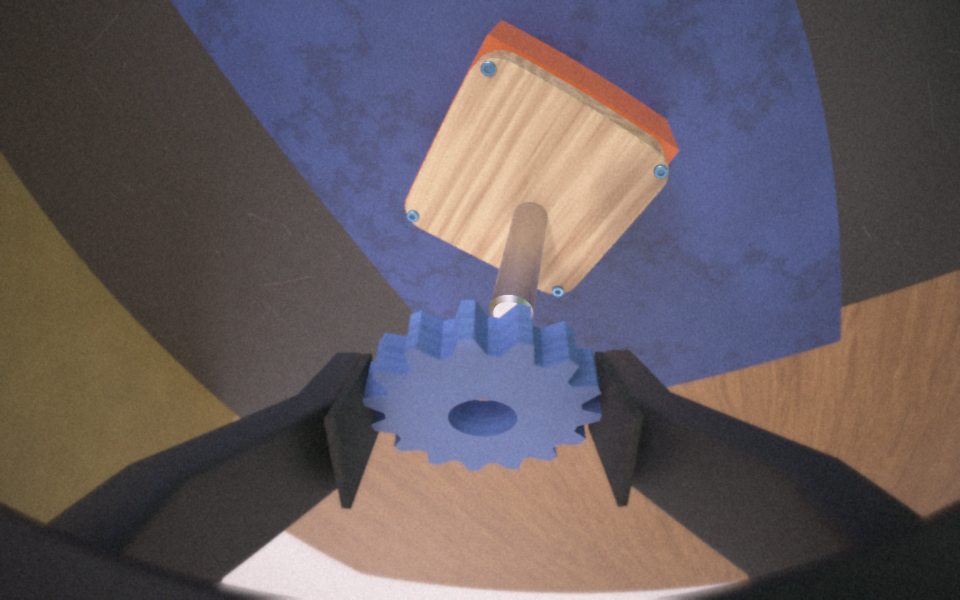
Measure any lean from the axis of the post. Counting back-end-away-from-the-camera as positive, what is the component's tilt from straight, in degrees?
-2 degrees

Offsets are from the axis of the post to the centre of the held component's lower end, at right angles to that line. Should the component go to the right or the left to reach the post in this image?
The right

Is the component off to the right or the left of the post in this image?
The left

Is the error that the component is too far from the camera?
No

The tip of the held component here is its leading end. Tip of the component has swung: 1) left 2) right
1

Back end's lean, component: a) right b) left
a

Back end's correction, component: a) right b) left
b
